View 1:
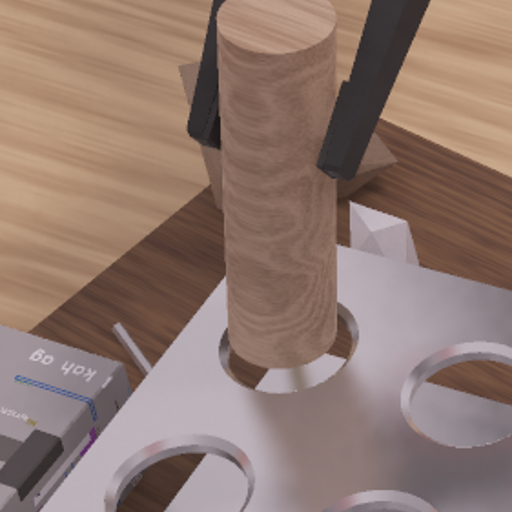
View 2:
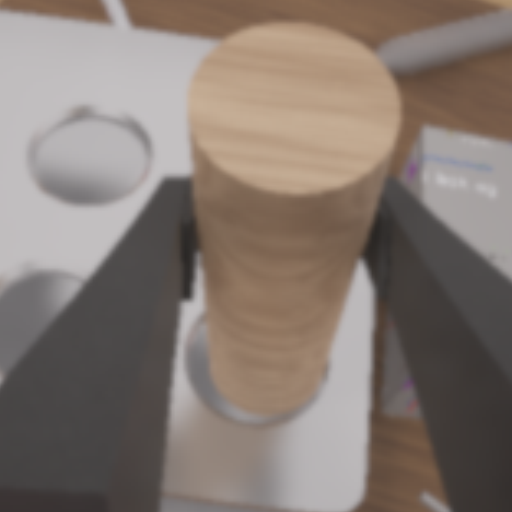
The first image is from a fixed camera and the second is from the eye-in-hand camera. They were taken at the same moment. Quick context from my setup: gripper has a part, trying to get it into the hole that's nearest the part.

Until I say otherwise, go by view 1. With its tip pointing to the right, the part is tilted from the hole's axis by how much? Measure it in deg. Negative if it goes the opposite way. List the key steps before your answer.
Tip at (282, 331)
50 mm back along its center line: (279, 194)
If it were straight, that would be at (256, 198)
The difference has a component of 23.9 px to the right
At about 3.85 px/mm, that's 23.9 / 3.85 = 6.2 mm
Its upper end leans asin(6.2 / 50) = 7° that way, so its tip points to the left
Final answer: -7

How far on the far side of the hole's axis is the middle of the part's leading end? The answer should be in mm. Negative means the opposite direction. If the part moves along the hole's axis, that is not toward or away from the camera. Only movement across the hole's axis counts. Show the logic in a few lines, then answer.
View 1: tip at (282, 331), hole at (288, 342)
View 2: tip at (267, 361), hole at (257, 357)
Let g be the gap along the axis, d the offset away from view 1's camera, and s the offset to the right in view 1
s ≈ -1.1 mm
In view 1 it looks 3.3 mm out along the axis: 0.71 g + 0.7 d = 3.3
In view 2 it looks 0.0 mm out along the axis: 0.41 g - 0.6 d - 0.69 s = 0.0
Solving: g = 2.0 mm, d = 2.7 mm
Final answer: 2.7
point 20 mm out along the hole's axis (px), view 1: (278, 290)
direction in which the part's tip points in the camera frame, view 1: [-0.10, 0.81, 0.58]
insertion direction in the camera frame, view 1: [0.01, 0.79, 0.61]
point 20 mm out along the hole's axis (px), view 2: (268, 325)
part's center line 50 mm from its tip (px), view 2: (275, 280)
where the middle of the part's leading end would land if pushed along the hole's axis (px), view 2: (266, 364)
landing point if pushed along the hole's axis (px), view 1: (283, 336)

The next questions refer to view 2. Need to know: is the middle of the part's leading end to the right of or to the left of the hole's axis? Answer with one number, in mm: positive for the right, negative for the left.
2.8

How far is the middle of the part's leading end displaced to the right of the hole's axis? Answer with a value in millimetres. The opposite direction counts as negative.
2.8

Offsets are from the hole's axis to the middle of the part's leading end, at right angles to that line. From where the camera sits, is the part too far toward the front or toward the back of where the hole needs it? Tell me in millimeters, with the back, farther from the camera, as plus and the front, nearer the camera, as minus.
-0.9 mm

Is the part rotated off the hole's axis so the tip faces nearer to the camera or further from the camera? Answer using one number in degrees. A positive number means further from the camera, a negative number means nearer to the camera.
5

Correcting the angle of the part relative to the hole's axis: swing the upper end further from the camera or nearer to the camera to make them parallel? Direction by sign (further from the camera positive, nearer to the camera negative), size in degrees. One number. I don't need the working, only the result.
5
